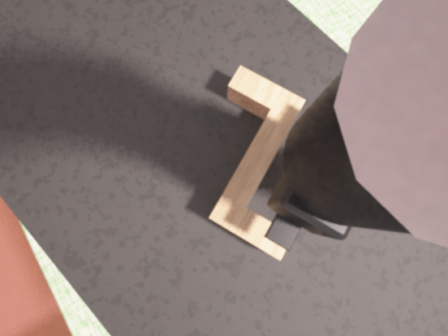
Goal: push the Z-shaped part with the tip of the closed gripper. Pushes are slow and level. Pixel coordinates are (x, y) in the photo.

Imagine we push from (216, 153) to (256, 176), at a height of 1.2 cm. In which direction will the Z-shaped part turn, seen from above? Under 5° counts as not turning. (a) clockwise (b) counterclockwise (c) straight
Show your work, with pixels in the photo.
In the photo, it goes mostly right.
The center of mass is at (256, 159).
The push's line passes below the center of mass.
Pushing right, below the center of mass, turns it counterclockwise.
Answer: b
